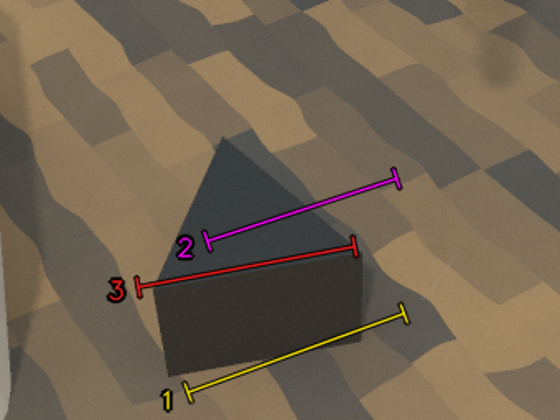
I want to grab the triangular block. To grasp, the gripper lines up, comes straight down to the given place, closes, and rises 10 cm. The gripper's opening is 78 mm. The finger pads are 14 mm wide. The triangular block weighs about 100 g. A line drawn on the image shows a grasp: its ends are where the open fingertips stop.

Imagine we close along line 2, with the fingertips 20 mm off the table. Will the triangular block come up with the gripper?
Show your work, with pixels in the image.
Open fingertips: (207, 241) and (396, 178)
Way in: a finger hits the triangular block at (206, 203).
Answer: No
